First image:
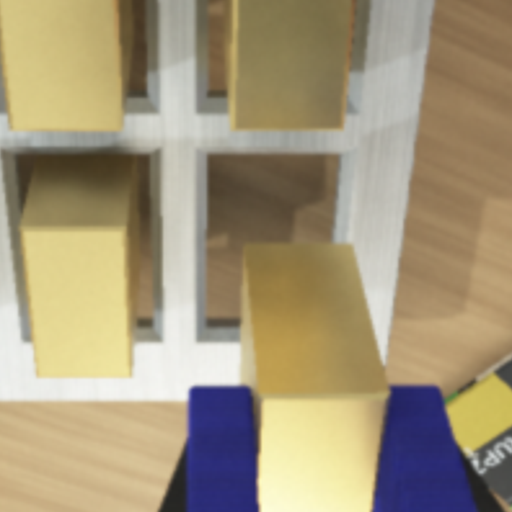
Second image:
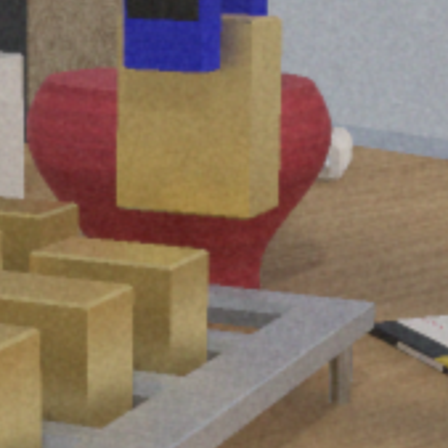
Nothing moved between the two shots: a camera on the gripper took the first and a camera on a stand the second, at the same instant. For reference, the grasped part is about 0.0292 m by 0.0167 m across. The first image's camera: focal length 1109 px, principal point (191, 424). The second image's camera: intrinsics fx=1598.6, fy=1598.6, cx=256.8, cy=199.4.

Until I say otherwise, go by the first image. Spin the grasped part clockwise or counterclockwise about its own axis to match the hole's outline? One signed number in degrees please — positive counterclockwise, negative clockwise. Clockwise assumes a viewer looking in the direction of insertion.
0

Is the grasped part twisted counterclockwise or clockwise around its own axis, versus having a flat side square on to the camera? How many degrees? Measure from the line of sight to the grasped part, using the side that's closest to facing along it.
Clockwise, 10 degrees

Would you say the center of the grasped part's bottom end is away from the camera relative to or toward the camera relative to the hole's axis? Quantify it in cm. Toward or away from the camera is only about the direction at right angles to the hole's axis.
Away, 0.13 cm

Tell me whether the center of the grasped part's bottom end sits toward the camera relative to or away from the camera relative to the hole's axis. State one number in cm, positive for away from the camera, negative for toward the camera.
0.13

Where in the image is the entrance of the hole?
(270, 251)

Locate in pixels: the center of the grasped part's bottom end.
(292, 320)

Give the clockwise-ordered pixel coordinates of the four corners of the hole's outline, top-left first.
(207, 158), (343, 158), (327, 334), (205, 334)

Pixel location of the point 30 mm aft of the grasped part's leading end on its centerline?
(309, 437)

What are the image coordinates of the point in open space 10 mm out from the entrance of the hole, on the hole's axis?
(274, 280)

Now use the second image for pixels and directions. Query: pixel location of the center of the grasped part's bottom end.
(198, 208)

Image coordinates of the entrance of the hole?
(188, 309)

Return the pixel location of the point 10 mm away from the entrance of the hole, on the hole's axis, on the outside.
(188, 262)

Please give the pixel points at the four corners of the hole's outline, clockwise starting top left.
(87, 312), (135, 289), (286, 306), (246, 331)

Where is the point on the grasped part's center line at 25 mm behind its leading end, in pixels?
(199, 88)

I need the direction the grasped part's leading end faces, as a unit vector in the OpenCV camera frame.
[-0.02, 0.99, 0.17]

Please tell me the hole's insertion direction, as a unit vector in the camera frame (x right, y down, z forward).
[-0.02, 0.98, 0.17]

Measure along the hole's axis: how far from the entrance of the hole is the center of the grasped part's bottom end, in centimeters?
2.11 cm

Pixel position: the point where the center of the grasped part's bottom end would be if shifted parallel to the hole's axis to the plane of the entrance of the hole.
(196, 307)

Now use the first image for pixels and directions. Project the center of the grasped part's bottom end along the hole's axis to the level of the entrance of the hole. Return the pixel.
(283, 255)
